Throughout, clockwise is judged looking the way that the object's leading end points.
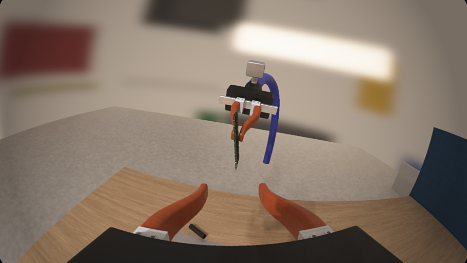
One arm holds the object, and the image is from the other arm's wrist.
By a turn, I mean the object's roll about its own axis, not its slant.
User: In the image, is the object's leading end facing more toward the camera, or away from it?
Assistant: Toward
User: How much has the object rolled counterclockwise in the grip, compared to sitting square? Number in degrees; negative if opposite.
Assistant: -11
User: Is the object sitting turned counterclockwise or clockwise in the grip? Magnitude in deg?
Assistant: 11 degrees clockwise
